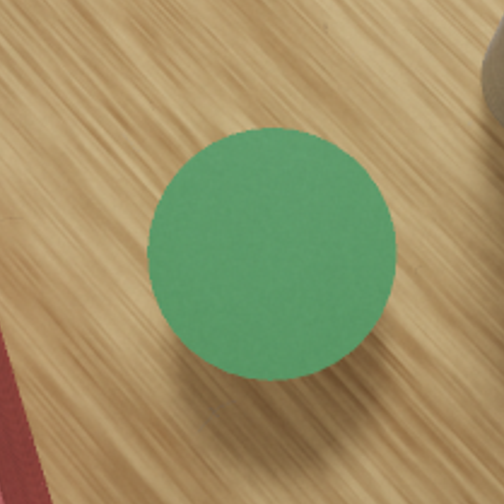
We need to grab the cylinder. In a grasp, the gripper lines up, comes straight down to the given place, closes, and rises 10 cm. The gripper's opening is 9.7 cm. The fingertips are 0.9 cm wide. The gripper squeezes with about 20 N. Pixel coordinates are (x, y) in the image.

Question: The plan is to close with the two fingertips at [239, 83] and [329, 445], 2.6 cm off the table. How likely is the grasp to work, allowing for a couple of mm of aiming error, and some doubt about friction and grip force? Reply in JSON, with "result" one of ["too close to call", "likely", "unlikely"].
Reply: {"result": "likely"}
